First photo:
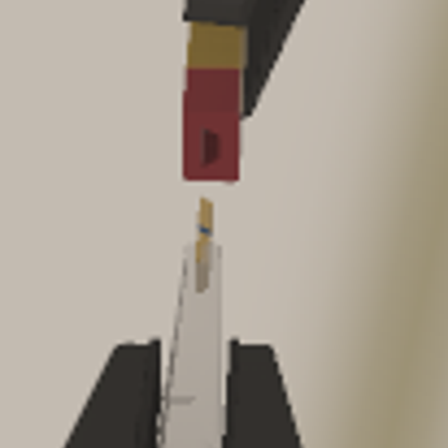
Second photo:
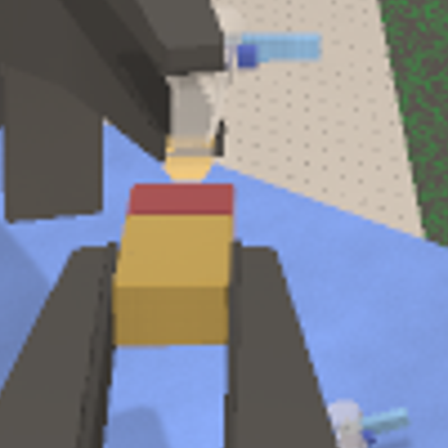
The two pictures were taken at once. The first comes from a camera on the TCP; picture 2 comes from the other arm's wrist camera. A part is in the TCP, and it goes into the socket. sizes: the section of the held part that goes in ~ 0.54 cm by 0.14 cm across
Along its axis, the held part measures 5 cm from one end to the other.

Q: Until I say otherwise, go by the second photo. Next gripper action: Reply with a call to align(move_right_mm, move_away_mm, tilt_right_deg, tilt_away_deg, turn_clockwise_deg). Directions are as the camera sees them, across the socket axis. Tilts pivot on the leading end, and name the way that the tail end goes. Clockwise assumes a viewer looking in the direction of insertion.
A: align(0.0, 0.0, 0, 0, 0)
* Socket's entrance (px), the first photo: (210, 147)
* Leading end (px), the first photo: (206, 212)
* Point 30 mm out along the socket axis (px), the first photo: (197, 346)
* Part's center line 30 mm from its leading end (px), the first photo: (192, 429)
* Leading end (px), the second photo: (187, 174)
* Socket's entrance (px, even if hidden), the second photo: (183, 213)
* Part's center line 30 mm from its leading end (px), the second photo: (198, 83)
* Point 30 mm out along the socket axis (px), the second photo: (194, 113)
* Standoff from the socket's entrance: 11 mm
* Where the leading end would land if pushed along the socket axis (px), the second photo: (183, 213)
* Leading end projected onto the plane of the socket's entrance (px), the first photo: (210, 147)
